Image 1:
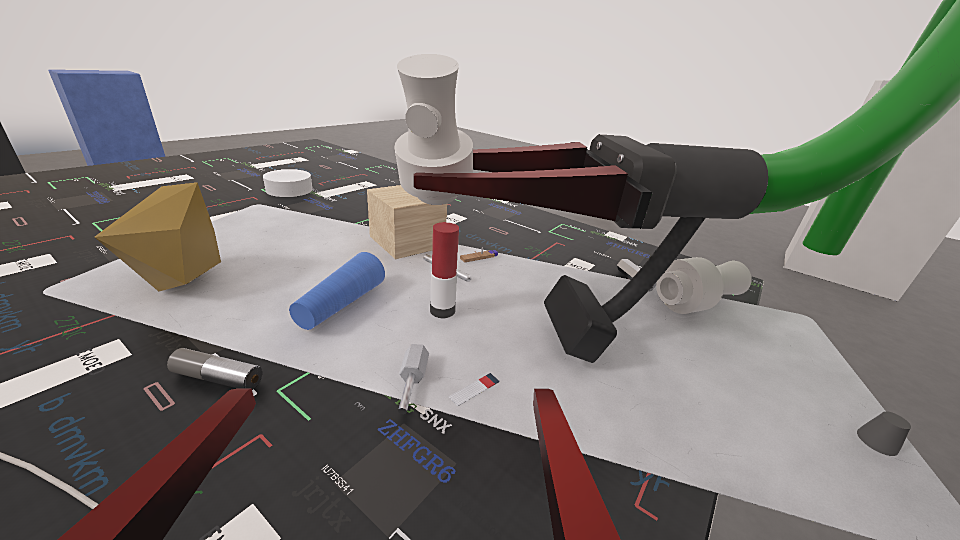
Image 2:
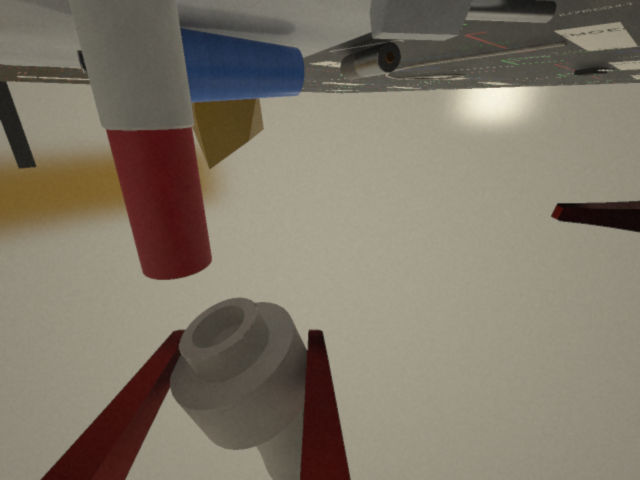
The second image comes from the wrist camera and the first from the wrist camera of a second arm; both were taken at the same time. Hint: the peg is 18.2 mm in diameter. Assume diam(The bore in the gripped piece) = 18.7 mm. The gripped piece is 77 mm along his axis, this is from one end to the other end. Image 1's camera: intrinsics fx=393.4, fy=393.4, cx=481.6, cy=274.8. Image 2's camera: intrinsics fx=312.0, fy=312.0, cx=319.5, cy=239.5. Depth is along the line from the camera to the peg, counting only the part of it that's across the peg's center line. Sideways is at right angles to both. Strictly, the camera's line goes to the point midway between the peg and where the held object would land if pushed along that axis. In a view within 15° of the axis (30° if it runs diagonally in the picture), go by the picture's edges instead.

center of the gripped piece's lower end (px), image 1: (437, 192)
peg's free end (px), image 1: (446, 227)
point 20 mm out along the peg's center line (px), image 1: (447, 199)
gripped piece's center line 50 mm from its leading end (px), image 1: (431, 117)
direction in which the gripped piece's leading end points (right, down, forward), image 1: [-0.02, 0.67, 0.75]
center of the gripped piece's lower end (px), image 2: (218, 325)
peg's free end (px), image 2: (178, 263)
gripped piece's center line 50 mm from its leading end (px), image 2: (274, 411)
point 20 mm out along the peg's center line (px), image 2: (190, 321)
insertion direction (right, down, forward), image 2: [0.00, -0.92, -0.40]
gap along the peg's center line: 2.67 cm
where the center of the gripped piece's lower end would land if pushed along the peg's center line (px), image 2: (207, 253)
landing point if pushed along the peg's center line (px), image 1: (436, 230)
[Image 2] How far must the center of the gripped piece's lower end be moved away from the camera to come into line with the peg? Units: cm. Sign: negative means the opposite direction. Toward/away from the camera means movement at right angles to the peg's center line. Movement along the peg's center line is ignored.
-0.36
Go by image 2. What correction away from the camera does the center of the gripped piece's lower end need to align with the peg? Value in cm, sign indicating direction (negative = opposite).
-0.36
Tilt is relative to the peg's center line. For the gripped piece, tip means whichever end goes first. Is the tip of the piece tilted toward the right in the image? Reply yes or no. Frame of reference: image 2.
no
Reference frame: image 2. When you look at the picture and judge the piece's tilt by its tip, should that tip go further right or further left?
The tip should go further right.
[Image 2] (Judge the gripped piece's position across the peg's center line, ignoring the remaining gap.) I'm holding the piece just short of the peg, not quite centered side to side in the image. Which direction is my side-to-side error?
Rightward.
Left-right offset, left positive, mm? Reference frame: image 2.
-8.1 mm
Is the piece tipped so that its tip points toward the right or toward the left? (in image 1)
Its tip points toward the right.
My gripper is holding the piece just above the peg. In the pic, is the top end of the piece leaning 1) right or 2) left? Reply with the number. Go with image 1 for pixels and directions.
2
